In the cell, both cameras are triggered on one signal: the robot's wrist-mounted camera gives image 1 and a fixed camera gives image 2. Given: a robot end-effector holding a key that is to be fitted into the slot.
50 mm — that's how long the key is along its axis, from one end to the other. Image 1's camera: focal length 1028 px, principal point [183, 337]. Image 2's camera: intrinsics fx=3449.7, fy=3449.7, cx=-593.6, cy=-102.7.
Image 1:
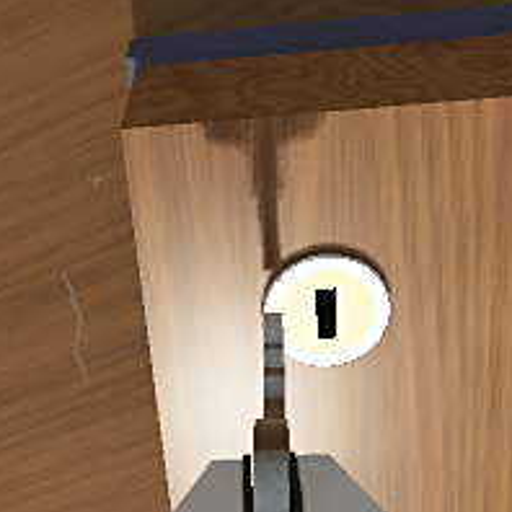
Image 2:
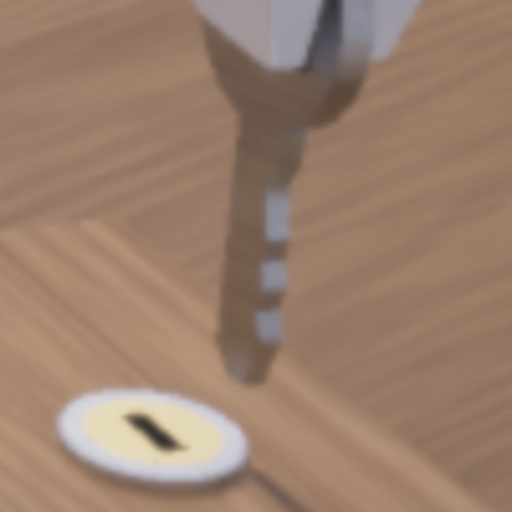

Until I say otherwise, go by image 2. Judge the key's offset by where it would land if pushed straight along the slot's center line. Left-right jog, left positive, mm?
8.3 mm

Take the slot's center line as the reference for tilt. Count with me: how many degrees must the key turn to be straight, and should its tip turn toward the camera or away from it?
7 degrees, away from the camera.

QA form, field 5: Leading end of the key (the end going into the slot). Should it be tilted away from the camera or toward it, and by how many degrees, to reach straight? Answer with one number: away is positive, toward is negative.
7°

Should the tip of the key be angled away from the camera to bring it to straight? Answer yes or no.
yes

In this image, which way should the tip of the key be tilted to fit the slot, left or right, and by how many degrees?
Left, 2 degrees
